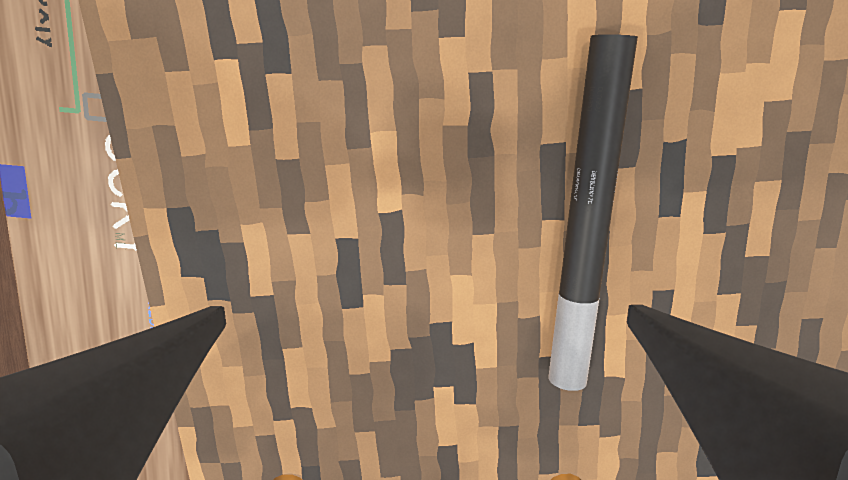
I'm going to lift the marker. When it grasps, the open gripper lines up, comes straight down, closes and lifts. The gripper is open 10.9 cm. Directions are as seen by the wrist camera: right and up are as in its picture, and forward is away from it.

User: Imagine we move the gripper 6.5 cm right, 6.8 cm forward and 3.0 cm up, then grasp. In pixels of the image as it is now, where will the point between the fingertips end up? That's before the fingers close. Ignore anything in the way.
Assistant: (588, 216)

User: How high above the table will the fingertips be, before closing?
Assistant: 0.5 cm

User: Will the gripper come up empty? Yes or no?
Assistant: No
